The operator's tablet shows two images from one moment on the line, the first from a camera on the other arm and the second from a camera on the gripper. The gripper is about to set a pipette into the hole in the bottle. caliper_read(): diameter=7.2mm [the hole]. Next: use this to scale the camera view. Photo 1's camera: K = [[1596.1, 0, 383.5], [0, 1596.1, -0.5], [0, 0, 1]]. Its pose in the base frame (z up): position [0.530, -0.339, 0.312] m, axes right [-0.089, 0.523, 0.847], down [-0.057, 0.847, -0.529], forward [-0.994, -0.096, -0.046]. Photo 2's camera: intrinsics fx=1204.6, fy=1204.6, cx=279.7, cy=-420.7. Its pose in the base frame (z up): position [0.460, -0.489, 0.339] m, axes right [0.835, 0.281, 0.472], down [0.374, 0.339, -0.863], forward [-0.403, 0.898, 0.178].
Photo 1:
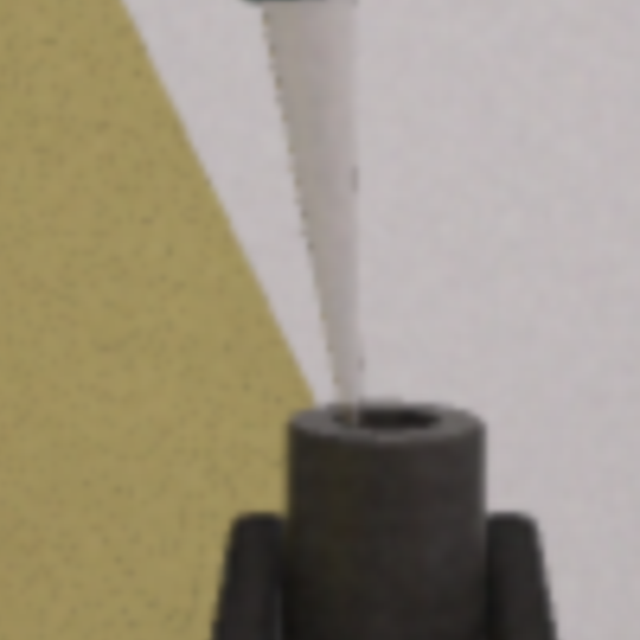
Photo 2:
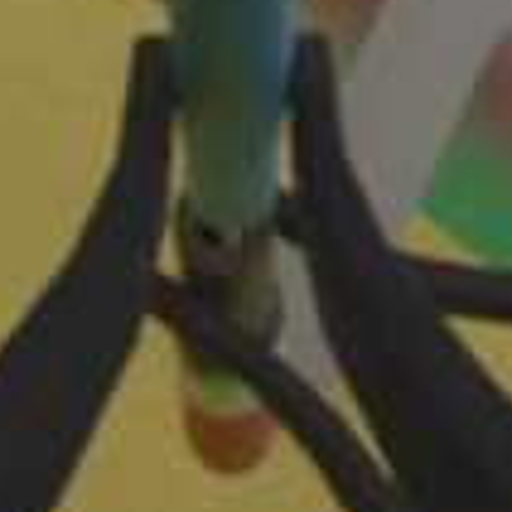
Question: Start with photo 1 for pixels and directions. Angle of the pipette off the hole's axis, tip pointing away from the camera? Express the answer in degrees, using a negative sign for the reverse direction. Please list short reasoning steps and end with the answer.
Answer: If it were straight, the pipette would be seen about 78° from end-on
It's seen about 74° from end-on
Its rear end leans 78 - 74 = 4° toward the camera, so its tip points away from the camera
Final answer: 4
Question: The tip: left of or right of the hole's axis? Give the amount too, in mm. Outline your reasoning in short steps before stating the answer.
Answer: Tip at (351, 423), hole at (386, 419)
Gap along the axis ≈ 0.2 mm
Pushed straight in, it lands at (351, 426)
Its miss has a component of 34.8 px left
Scale that way ≈ 15.17 px/mm
Offset = 34.8 / 15.17 = 2.3 mm
Final answer: left, 2.3 mm
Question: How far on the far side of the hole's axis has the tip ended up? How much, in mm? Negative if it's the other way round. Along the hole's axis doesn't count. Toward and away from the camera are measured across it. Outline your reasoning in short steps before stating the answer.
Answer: Photo 1: tip at (351, 423), hole at (386, 419)
Photo 2: tip at (231, 242), hole at (223, 216)
Let g be the gap along the axis, d the offset away from photo 1's camera, and s the offset to the right in photo 1
s ≈ -2.3 mm
In photo 1 it looks -0.3 mm out along the axis: 0.98 g + 0.2 d = -0.3
In photo 2 it looks 0.8 mm across the axis (right is positive): -0.85 d + 0.53 s = 0.8
Solving: g = 0.2 mm, d = -2.4 mm
Final answer: -2.4
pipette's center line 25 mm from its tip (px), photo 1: (312, 41)
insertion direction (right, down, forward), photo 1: [-0.01, 1.00, -0.06]
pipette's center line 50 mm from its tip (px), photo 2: (231, 119)
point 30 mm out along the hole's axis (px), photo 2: (219, 109)
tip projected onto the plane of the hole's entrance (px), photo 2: (231, 243)
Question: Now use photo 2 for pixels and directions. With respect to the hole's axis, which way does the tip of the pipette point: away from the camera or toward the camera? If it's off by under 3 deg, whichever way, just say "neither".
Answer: away
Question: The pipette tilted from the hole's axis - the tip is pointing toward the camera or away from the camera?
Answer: away
